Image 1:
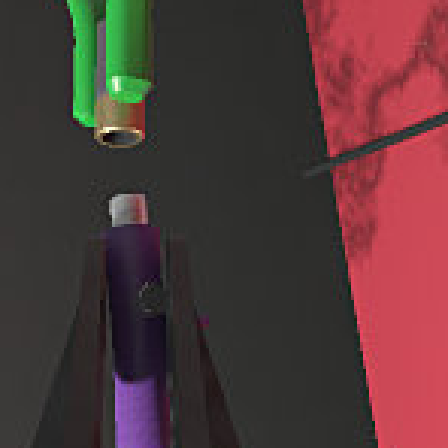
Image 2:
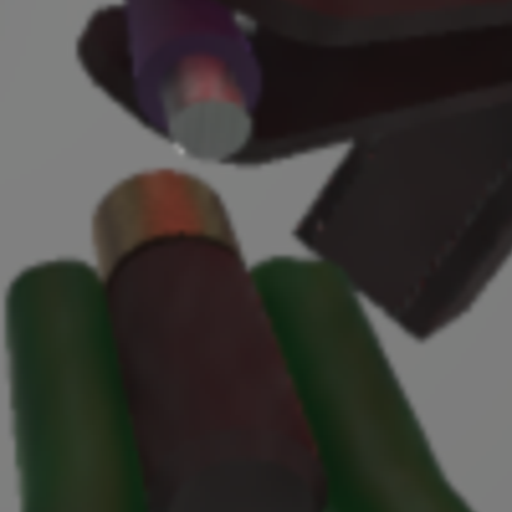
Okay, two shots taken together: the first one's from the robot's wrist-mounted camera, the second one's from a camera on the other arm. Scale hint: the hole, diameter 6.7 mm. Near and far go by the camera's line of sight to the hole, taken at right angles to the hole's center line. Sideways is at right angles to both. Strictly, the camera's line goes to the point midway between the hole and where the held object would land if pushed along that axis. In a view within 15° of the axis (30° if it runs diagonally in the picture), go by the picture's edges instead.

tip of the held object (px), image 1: (128, 199)
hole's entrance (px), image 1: (119, 138)
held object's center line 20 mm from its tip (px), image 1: (137, 314)
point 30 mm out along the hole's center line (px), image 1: (118, 300)
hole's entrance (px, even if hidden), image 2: (158, 224)
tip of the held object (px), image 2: (211, 129)
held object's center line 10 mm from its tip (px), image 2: (191, 60)
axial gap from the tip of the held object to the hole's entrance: 13.9 mm
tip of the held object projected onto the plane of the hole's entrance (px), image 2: (254, 239)
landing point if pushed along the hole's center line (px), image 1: (128, 124)

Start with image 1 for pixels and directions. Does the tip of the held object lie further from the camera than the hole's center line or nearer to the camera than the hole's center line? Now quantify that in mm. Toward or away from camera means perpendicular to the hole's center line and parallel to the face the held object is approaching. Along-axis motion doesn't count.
6.5 mm nearer

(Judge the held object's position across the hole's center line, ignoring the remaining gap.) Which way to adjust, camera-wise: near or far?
Far.

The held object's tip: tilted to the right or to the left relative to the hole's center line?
left

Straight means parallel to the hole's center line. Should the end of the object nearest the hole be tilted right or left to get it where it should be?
right

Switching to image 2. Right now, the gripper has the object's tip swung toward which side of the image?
Left
